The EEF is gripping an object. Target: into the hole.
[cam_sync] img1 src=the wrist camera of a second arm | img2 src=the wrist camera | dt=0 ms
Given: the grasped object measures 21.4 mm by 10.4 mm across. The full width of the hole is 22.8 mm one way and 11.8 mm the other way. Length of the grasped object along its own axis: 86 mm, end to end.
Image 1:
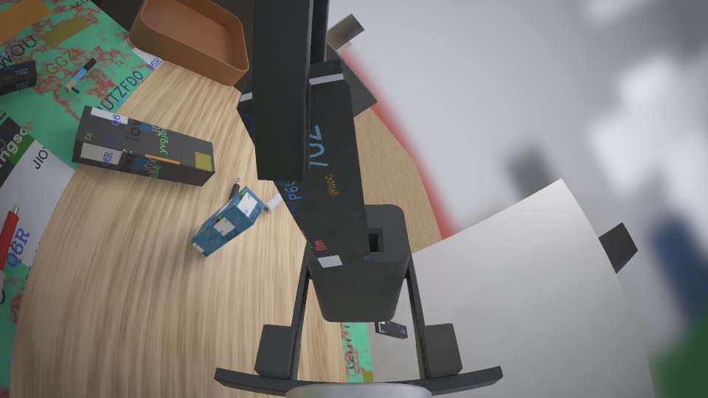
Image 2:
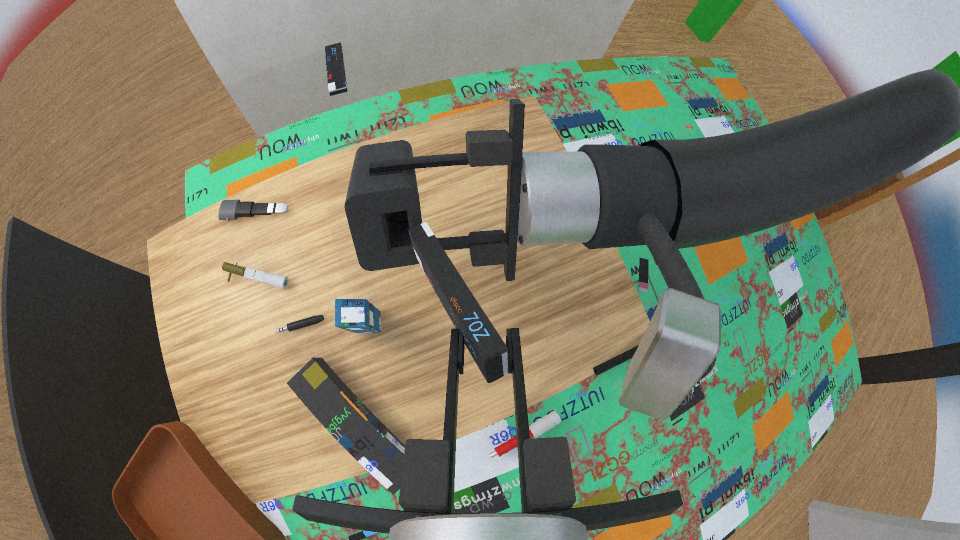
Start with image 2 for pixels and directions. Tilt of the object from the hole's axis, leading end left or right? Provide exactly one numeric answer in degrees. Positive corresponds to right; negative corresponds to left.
-15

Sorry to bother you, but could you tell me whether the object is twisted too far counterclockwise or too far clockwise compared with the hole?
Counterclockwise

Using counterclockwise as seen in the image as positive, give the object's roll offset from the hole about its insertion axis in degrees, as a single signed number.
7

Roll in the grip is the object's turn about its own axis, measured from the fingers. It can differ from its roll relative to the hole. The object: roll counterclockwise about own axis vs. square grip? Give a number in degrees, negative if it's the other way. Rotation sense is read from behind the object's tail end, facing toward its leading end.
5

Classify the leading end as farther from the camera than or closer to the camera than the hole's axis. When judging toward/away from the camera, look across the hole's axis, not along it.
farther

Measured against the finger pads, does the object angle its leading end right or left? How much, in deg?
left, 27°

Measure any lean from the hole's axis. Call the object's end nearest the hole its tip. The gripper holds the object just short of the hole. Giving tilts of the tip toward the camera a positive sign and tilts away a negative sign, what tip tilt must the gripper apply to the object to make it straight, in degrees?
-4°

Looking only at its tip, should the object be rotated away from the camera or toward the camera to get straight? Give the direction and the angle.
Away from the camera, 4°
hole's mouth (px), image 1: (355,240)
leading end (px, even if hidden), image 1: (345,254)
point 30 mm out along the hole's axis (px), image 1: (355,192)
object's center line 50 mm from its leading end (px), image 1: (323,187)
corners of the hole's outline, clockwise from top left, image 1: (333,231), (378,231), (380,249), (331,249)
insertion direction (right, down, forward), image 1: [0.00, 0.76, 0.65]
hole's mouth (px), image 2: (398,231)
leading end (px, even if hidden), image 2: (420,239)
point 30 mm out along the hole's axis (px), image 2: (401,267)
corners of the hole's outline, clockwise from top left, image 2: (384,215), (406,212), (412,247), (391,250)
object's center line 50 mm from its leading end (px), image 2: (459,305)
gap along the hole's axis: 3.7 mm
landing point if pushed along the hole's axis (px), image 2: (420,235)
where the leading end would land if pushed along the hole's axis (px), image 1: (346,258)
